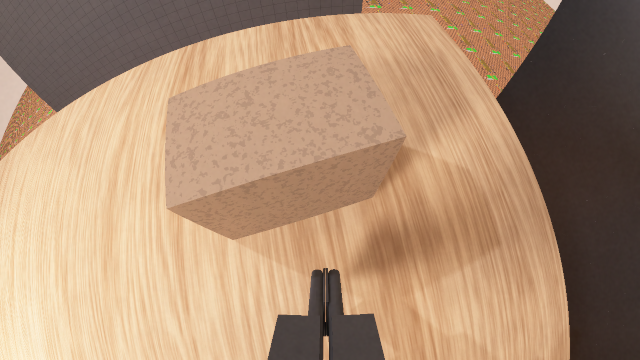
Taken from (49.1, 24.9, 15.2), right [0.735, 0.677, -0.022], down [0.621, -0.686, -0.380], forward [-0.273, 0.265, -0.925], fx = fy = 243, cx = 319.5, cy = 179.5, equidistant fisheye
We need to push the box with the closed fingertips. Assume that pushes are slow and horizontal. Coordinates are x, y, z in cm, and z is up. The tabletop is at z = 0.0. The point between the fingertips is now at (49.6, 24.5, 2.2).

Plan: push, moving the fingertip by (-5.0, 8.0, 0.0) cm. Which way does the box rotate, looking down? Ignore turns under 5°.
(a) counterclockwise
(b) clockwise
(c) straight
a

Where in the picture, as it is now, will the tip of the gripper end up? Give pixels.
(351, 131)

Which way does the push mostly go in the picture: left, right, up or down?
up

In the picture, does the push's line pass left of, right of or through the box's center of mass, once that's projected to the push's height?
Right of it

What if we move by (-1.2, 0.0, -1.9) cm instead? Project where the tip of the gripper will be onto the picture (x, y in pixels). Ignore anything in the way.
(310, 270)

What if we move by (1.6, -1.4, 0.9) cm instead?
(329, 327)

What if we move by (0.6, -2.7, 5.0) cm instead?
(283, 358)
